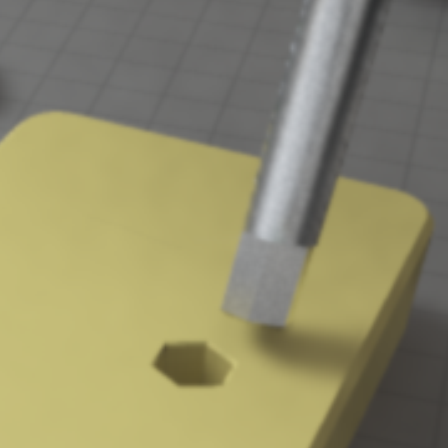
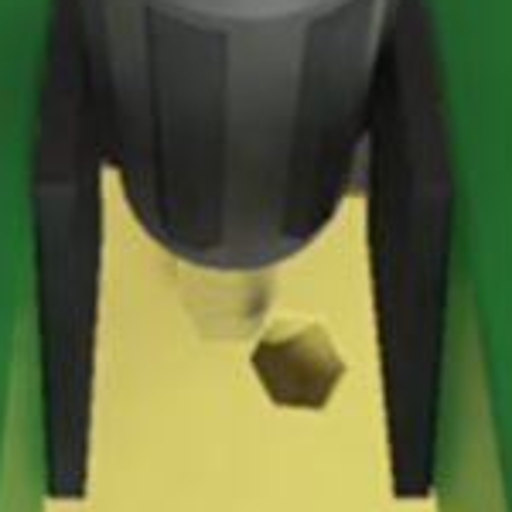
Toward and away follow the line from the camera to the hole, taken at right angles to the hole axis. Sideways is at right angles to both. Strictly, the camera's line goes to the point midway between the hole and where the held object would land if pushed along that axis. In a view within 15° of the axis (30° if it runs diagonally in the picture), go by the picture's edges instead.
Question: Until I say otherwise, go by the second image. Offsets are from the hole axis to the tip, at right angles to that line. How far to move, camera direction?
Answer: 5 mm away from the camera.
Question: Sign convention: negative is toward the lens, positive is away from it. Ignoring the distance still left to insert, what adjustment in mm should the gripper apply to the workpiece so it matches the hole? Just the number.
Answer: 5
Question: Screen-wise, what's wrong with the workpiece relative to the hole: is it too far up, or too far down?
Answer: It's too far up on the screen.
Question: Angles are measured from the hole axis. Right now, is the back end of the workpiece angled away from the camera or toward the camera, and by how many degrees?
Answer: Toward the camera, 18 degrees
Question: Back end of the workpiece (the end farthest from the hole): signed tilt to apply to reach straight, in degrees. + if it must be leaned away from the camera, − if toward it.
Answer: 18°
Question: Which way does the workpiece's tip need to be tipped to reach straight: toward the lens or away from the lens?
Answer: Toward the lens, by 18°.
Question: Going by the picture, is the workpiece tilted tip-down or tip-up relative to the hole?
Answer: tip-down
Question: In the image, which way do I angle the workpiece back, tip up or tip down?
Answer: Tip up
